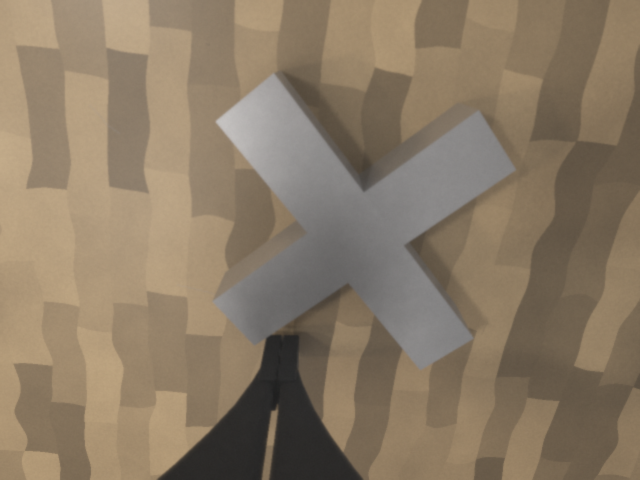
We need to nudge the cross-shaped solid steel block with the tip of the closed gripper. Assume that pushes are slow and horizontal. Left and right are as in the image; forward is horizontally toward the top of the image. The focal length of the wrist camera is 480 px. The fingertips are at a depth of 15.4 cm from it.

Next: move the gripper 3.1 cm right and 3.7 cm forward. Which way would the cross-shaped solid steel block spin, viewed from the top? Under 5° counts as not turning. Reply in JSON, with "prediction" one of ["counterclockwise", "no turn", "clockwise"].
{"prediction": "counterclockwise"}
